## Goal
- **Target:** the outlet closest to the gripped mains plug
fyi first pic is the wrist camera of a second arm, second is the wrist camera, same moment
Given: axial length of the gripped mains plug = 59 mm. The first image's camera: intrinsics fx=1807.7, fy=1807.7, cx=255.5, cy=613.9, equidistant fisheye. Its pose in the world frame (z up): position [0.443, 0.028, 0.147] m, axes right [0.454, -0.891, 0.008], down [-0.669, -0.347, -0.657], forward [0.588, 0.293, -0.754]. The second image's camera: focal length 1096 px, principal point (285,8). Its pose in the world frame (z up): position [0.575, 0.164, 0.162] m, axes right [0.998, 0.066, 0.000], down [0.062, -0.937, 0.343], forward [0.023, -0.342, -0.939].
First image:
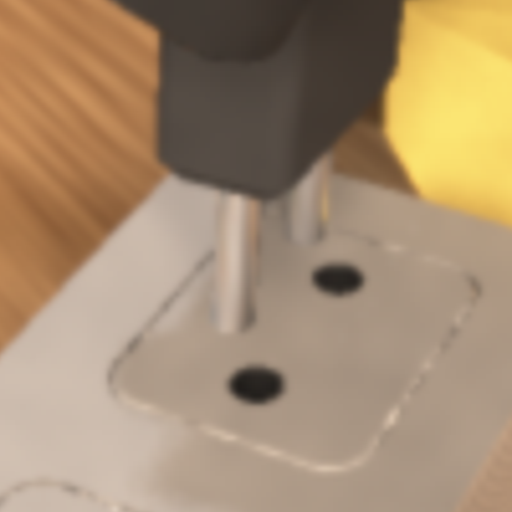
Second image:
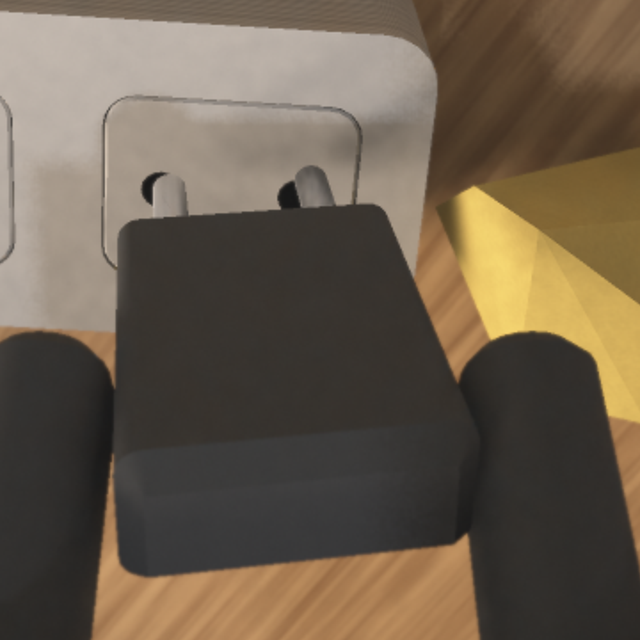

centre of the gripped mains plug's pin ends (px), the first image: (269,279)
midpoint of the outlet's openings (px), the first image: (298,330)
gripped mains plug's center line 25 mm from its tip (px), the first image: (286,57)
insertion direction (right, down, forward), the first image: [-0.01, 0.66, 0.75]
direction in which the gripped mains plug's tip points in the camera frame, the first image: [-0.06, 0.74, 0.67]
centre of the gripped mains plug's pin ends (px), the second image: (240,182)
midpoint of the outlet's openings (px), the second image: (229,194)
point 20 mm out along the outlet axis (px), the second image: (221,276)
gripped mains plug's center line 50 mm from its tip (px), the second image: (290,448)
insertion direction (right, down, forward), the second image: [0.00, -0.34, 0.94]
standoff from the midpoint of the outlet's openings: 4 mm
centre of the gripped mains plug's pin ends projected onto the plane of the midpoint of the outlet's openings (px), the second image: (241,168)
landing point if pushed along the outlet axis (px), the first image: (268,310)

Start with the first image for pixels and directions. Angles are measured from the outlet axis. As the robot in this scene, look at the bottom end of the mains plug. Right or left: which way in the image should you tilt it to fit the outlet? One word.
right

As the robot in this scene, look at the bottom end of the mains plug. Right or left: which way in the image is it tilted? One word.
left

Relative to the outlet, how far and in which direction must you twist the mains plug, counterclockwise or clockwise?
Twist it 4° clockwise.

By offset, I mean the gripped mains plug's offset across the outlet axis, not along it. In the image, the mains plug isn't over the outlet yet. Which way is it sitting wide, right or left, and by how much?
Left, 3 mm

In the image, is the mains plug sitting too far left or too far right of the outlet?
Left

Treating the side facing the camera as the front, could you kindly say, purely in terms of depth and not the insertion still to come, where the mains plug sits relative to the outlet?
Behind it

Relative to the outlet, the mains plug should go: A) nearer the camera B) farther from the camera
A

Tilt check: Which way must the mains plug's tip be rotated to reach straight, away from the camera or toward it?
The tip must be rotated 7° away from the camera.

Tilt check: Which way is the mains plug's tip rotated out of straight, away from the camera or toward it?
The tip is rotated 7° toward the camera.
